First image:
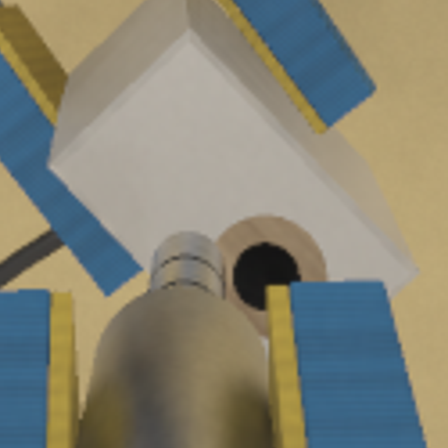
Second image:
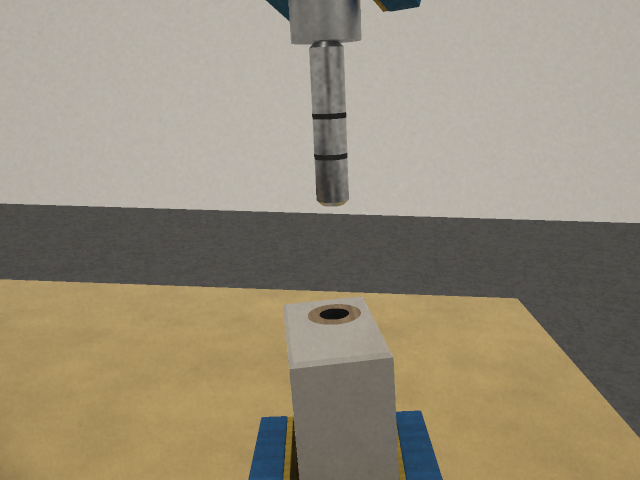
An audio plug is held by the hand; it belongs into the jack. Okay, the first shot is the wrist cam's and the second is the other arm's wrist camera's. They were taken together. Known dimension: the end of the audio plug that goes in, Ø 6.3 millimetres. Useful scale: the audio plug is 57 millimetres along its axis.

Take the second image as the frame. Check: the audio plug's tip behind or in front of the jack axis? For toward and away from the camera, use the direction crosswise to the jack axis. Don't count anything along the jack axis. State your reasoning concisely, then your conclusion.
The second image: tip at (332, 204), jack at (334, 314)
The first image: tip at (188, 265), jack at (266, 276)
Let g be the gap along the axis, d the offset away from the second image's camera, and s the offset to the right in the second image
s ≈ 1.3 mm
In the second image it looks 21.3 mm out along the axis: 0.93 g + 0.37 d = 21.3
In the first image it looks -2.2 mm out along the axis: 0.27 g + 0.87 d + 0.42 s = -2.2
Solving: g = 27.6 mm, d = -11.7 mm
Answer: In front
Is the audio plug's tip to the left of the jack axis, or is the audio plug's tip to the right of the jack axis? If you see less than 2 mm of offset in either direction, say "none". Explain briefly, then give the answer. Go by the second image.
Tip at (332, 204), jack at (334, 314)
Gap along the axis ≈ 27.7 mm
Pushed straight in, it lands at (341, 334)
Its miss has a component of 6.2 px to the right
Scale that way ≈ 4.6 px/mm
Offset = 6.2 / 4.6 = 1.3 mm
Answer: none
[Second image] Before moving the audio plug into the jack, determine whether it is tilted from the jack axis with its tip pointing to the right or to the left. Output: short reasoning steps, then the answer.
Tip at (332, 204)
30 mm back along its center line: (326, 41)
If it were straight, that would be at (321, 42)
The difference has a component of 4.4 px to the right
At about 5.51 px/mm, that's 4.4 / 5.51 = 0.8 mm
Its rear end leans asin(0.8 / 30) = 2° that way, so its tip points to the left
Answer: Left
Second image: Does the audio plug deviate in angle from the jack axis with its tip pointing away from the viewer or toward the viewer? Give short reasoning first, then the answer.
If it were straight, the audio plug would be seen about 79° from end-on
It's seen about 77° from end-on
Its rear end leans 79 - 77 = 2° toward the viewer, so its tip points away from the viewer
Answer: Away
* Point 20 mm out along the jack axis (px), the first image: (279, 338)
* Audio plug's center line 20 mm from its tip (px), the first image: (183, 334)
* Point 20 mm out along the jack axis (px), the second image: (328, 228)
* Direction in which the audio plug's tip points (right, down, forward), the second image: [0.05, 0.96, 0.28]
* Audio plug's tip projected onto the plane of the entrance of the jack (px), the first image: (182, 190)
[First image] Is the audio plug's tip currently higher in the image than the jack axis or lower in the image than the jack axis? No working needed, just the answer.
Higher
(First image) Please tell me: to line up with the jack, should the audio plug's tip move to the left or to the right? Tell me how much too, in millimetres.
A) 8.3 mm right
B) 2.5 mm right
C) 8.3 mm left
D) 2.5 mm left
A
